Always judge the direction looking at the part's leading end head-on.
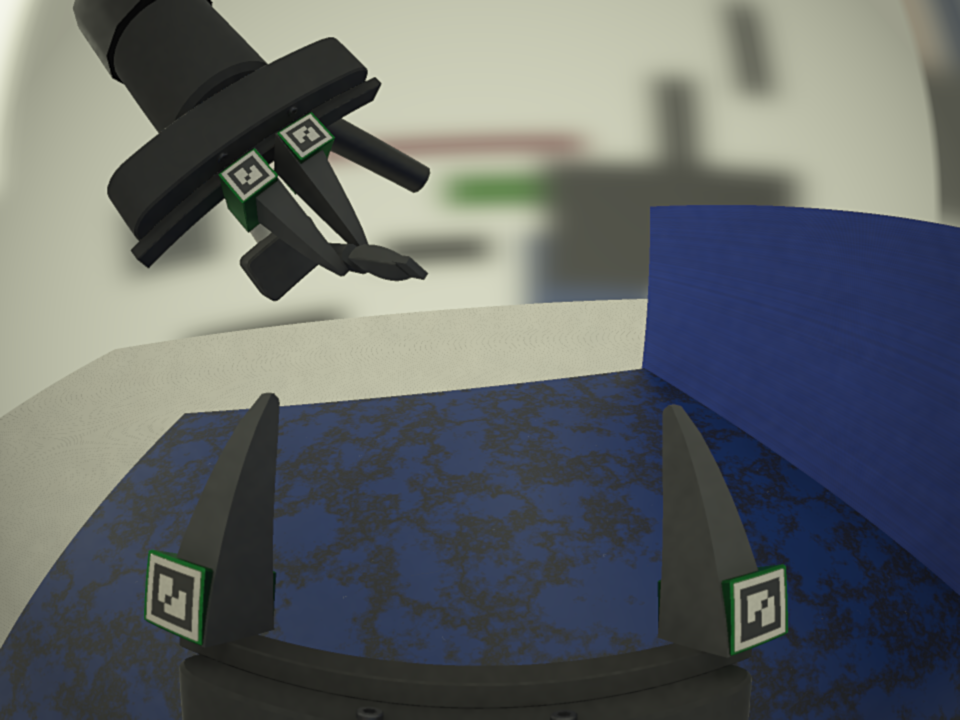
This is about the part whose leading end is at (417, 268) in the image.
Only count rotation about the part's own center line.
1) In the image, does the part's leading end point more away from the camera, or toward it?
Toward

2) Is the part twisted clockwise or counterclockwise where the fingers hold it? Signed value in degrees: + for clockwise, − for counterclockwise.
-17
